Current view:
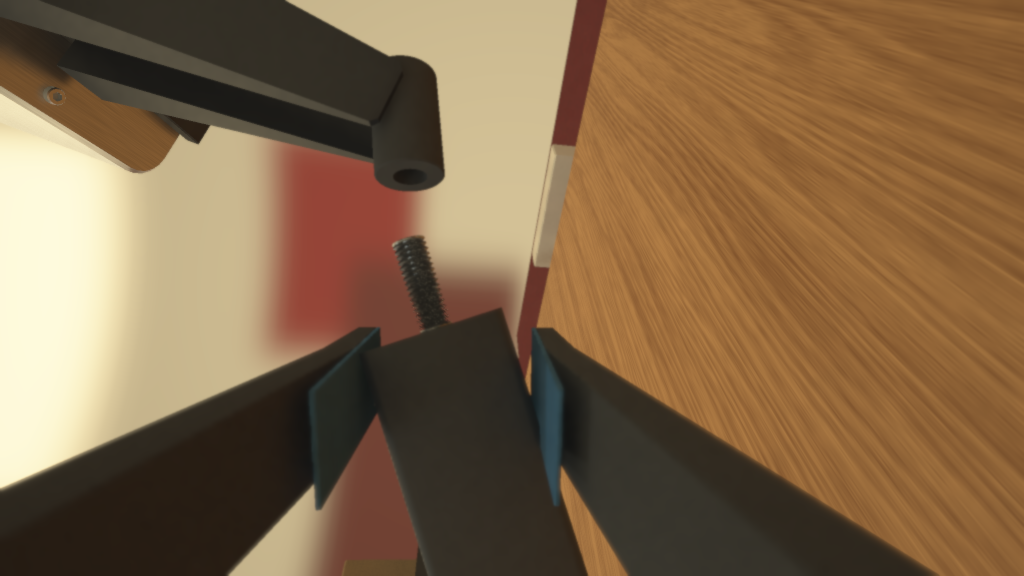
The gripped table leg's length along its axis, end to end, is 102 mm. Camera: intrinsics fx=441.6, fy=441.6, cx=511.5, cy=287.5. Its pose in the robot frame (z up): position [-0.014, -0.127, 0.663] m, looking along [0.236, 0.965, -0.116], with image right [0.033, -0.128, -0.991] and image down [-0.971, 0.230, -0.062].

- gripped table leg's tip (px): [408, 240]
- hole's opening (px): [410, 177]
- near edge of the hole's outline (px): [409, 168]
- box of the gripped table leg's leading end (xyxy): [392, 234, 424, 246]
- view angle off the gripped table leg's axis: 78°
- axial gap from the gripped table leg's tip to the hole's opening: 1.8 cm
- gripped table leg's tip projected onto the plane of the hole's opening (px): [403, 170]

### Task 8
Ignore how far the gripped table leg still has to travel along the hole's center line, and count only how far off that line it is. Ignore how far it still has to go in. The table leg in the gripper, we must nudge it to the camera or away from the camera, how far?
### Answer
Away from the camera, 3 mm.

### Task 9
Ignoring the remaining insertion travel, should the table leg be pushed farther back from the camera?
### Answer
Yes.

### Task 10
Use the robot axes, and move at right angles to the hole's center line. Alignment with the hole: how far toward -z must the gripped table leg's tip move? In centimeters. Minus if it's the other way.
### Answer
0.1

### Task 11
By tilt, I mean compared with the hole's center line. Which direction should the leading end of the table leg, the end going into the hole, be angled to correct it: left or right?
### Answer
right

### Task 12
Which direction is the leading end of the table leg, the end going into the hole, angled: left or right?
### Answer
left

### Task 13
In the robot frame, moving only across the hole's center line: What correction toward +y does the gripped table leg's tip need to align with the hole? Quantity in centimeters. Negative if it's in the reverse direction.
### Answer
0.3

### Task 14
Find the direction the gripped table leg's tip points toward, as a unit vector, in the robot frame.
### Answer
[0.92, -0.14, 0.36]

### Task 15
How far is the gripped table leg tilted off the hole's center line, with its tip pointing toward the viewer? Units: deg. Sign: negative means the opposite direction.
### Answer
7

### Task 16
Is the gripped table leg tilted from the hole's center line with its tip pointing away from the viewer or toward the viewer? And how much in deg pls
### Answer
7° toward

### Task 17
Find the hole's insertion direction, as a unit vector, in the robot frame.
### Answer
[0.99, 0.00, 0.15]

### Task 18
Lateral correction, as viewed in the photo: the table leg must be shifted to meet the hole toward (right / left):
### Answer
Right

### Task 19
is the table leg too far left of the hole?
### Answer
yes
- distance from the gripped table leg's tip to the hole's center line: 0.4 cm
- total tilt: 15°
